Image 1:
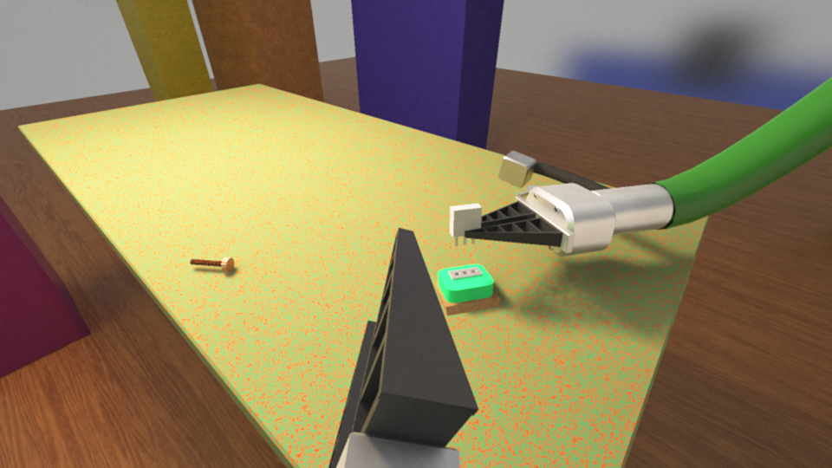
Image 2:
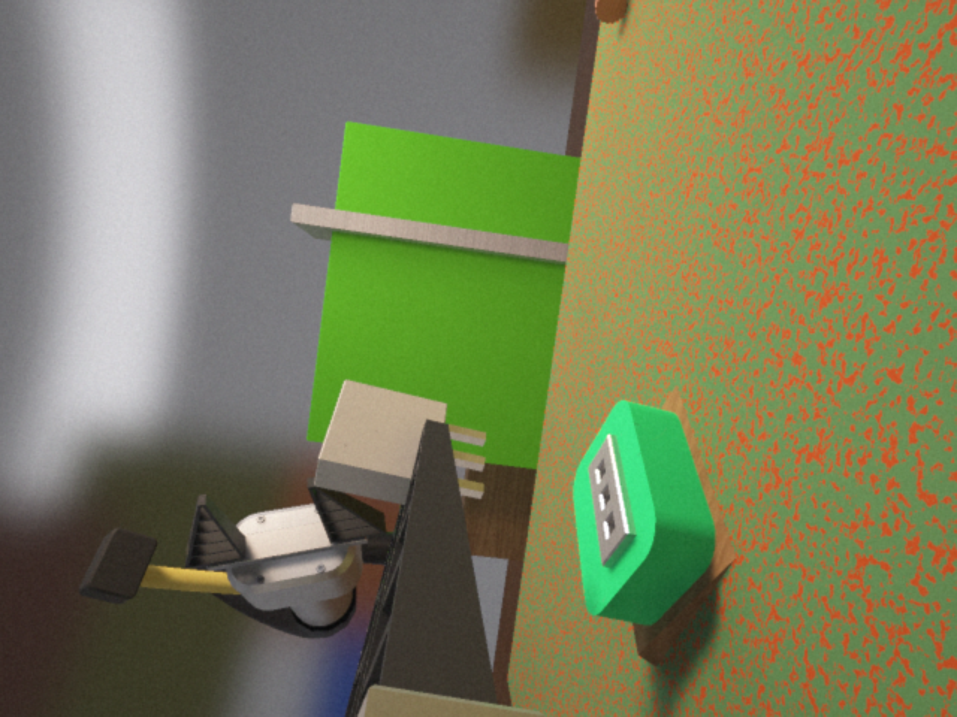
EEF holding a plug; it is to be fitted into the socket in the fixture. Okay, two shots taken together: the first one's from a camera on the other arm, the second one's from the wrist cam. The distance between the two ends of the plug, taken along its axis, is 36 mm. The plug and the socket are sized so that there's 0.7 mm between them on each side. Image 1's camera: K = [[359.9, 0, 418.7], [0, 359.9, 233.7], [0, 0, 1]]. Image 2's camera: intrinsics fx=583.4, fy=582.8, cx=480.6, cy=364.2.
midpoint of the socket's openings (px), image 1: (465,272)
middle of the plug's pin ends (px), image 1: (464,244)
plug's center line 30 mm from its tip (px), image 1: (465,213)
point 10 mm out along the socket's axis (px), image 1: (465,263)
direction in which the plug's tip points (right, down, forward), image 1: [0.02, 0.89, 0.45]
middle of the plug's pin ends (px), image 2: (483,464)
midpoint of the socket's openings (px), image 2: (604,496)
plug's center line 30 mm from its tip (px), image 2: (356,435)
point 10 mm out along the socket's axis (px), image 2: (565,487)
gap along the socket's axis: 30 mm
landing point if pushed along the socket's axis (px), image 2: (602,491)
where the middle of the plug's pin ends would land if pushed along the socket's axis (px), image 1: (463,273)

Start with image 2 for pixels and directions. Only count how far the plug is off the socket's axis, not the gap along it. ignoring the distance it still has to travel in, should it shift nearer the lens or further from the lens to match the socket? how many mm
nearer the lens, 2 mm

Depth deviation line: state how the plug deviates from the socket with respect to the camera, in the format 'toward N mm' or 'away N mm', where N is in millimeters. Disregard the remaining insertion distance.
away 2 mm
